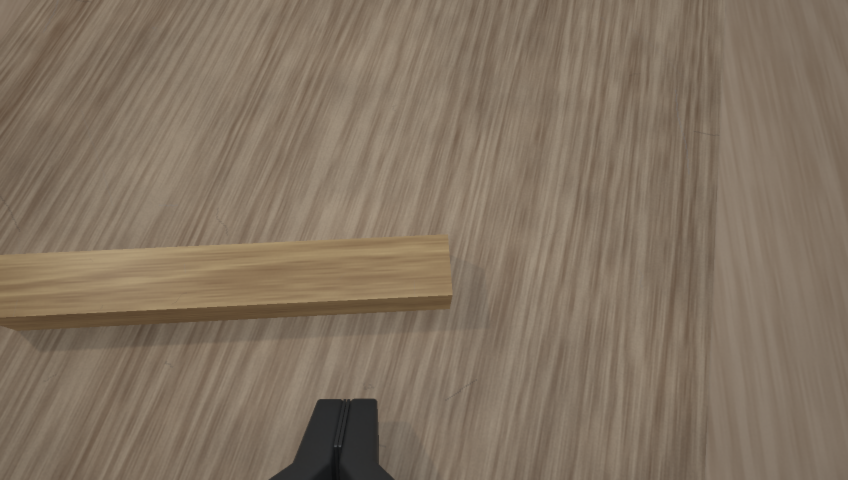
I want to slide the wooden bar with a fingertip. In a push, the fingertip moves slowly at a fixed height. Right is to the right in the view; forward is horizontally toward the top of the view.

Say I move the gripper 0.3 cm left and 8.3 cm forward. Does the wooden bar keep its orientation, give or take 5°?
No.

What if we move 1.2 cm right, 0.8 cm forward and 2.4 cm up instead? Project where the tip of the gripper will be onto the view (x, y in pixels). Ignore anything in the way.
(381, 383)

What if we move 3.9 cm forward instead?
(354, 301)
